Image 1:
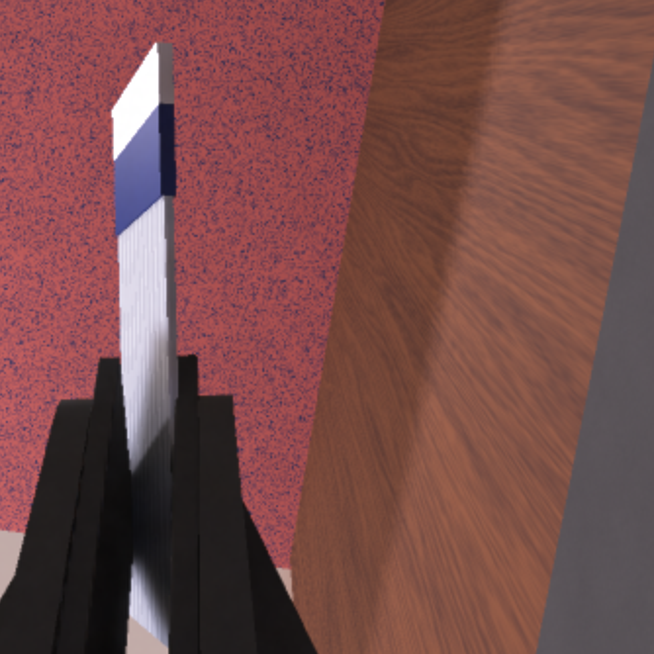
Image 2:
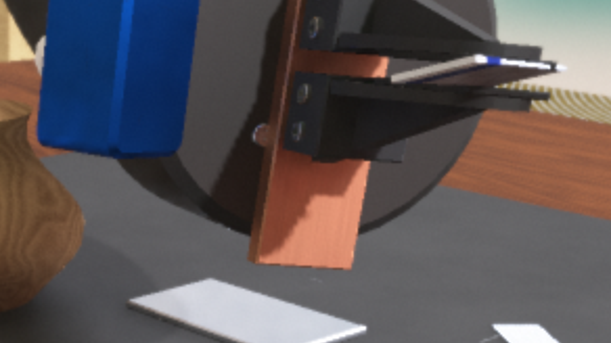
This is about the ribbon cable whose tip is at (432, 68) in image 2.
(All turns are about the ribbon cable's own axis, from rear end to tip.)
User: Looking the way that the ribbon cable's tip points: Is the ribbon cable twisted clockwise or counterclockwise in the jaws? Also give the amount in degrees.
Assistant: 18° clockwise
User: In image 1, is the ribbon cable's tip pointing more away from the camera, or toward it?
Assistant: away
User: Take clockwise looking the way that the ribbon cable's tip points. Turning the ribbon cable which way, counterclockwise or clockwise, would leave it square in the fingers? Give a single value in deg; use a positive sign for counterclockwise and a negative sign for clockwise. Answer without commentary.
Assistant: 18
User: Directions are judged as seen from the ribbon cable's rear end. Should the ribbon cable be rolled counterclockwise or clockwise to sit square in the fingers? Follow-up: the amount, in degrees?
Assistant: 18° counterclockwise
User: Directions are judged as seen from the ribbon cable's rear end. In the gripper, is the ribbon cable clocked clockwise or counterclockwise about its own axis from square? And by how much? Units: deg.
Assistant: 18° clockwise
